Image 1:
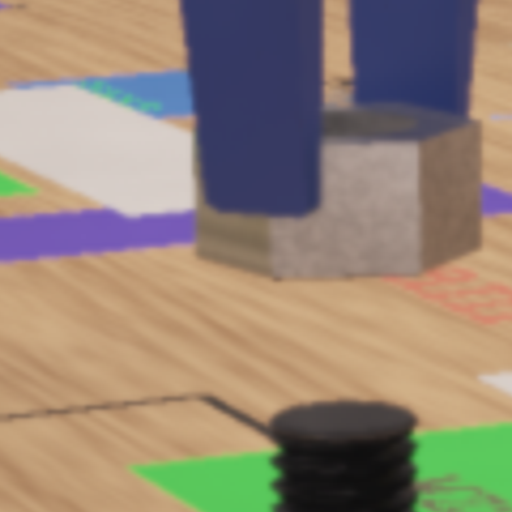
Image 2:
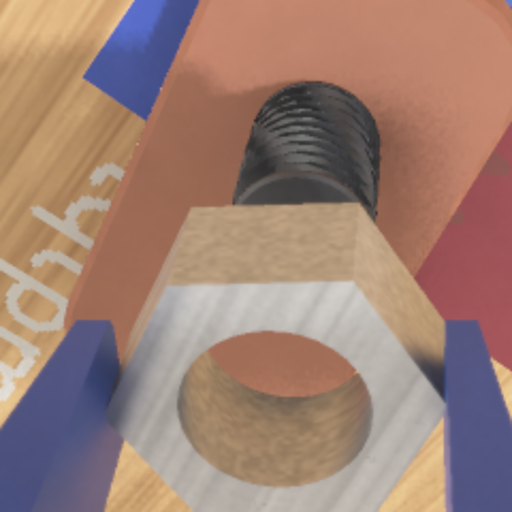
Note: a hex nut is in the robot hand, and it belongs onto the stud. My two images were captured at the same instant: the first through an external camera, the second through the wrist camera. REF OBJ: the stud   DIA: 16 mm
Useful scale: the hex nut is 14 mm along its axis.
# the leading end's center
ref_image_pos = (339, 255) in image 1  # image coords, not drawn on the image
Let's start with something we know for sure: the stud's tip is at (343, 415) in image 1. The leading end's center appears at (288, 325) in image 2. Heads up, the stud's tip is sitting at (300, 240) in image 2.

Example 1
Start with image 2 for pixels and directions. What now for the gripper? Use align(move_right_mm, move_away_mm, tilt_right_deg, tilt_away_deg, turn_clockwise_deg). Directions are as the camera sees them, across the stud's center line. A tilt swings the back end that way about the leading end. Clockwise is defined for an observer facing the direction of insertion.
align(-0.1, 0.2, 0, 0, 0)
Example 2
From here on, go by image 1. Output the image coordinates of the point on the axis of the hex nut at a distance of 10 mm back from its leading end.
(337, 158)
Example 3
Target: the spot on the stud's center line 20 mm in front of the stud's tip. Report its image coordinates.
(339, 224)
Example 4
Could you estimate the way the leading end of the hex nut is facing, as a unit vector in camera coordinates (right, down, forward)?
[0.02, 0.99, 0.13]
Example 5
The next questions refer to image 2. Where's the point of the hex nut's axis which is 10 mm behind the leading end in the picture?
(279, 388)
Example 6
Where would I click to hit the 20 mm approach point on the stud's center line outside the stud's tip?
(283, 346)
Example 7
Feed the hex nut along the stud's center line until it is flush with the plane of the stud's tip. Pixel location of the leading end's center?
(301, 238)
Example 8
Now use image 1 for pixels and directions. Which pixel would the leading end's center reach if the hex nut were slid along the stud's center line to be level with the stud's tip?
(342, 414)
